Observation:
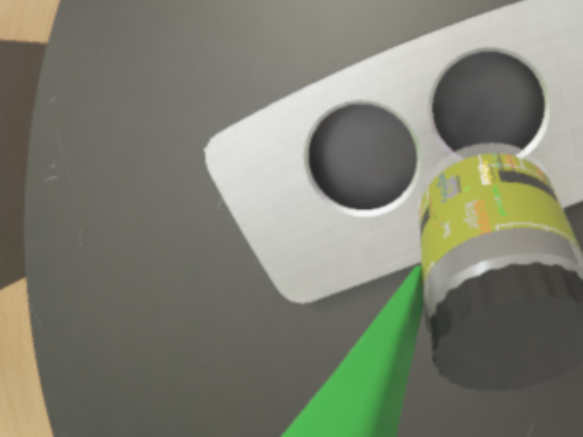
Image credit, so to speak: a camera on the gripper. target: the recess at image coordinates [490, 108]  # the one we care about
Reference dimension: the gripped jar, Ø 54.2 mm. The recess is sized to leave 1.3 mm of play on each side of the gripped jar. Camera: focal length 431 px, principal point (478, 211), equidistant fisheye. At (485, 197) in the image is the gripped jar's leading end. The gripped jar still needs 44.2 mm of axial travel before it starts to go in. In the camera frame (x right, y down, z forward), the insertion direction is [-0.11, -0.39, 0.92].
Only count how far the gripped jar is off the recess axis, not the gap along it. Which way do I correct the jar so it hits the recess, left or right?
right
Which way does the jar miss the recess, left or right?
left
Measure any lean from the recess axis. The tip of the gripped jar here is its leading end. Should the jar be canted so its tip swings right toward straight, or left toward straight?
Right
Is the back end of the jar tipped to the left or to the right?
right
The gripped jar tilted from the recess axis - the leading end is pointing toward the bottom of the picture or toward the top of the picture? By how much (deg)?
17 degrees up
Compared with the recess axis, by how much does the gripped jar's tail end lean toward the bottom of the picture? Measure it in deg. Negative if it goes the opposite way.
+17
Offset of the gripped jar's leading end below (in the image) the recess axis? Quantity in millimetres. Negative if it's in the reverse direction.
+29.3
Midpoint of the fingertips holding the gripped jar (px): (506, 283)
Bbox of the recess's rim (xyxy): [432, 51, 546, 164]
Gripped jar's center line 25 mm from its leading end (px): (494, 239)
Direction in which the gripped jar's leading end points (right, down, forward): [-0.13, -0.64, 0.76]
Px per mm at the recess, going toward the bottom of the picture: 2.0
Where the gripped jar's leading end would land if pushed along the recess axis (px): (474, 166)
